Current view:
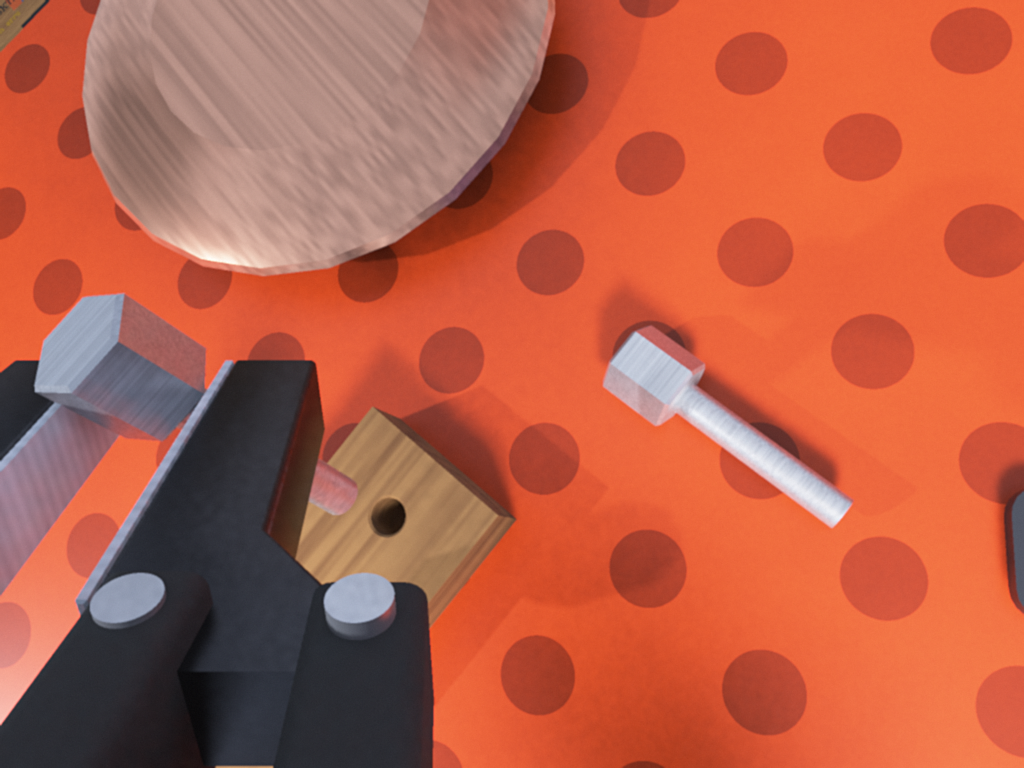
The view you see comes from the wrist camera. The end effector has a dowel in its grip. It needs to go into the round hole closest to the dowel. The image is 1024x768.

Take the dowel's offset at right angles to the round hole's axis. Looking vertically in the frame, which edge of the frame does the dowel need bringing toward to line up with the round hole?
The bottom edge
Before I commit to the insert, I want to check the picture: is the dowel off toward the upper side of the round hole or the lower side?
It's off toward the upper side in the picture.
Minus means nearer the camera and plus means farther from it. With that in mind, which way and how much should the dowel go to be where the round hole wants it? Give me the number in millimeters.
+3 mm
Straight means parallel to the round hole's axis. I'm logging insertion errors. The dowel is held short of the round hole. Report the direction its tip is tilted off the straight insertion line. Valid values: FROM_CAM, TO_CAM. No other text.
TO_CAM
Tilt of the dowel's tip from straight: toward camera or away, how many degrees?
Toward, 18.4°
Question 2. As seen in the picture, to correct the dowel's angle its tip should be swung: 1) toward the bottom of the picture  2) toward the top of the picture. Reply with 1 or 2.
2
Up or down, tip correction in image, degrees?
Up 15.1°
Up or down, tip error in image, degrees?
Down 15.1°
